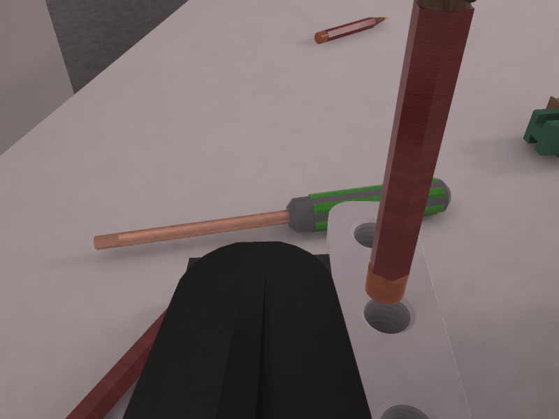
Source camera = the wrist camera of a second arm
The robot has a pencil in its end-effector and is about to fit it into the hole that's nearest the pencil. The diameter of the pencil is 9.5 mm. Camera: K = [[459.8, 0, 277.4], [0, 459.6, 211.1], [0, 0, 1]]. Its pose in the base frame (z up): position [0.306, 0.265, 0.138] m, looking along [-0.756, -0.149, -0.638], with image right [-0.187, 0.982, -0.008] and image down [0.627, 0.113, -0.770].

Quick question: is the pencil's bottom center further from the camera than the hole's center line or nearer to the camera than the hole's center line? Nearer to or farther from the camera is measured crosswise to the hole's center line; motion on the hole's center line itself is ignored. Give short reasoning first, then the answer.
Bottom at (384, 291), hole at (387, 311)
Gap along the axis ≈ 9.0 mm
Pushed straight in, it lands at (379, 314)
Its miss has a component of 5.1 px nearer to the camera
Scale that way ≈ 3.03 px/mm
Offset = 5.1 / 3.03 = 1.7 mm
Final answer: nearer
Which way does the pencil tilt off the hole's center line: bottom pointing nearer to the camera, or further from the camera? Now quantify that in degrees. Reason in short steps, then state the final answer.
Bottom at (384, 291)
50 mm back along its center line: (423, 100)
If it were straight, that would be at (423, 103)
The difference has a component of 3.4 px further from the camera
At about 2.51 px/mm, that's 3.4 / 2.51 = 1.4 mm
Its back end leans asin(1.4 / 50) = 2° that way, so its bottom points nearer to the camera
Final answer: 2° nearer
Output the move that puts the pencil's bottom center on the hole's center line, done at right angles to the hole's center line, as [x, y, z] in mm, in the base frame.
[-1.4, 2.1, 0.0]
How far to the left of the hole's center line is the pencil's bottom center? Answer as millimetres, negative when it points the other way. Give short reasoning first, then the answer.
Bottom at (384, 291), hole at (387, 311)
Gap along the axis ≈ 9.0 mm
Pushed straight in, it lands at (379, 314)
Its miss has a component of 7.6 px to the left
Scale that way ≈ 4.02 px/mm
Offset = 7.6 / 4.02 = 1.9 mm
Final answer: +1.9
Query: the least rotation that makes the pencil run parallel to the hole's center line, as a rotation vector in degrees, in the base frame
[0, 2, 0]
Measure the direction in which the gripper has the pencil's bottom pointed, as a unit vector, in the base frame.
[0.03, 0.00, -1.00]
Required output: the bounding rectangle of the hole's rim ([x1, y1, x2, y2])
[364, 293, 411, 331]
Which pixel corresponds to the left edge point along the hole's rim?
(364, 305)
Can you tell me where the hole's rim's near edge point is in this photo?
(383, 330)
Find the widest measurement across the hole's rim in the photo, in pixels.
48
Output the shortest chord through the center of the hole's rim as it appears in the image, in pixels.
36
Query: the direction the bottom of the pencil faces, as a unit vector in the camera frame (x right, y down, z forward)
[0.00, 0.79, 0.62]
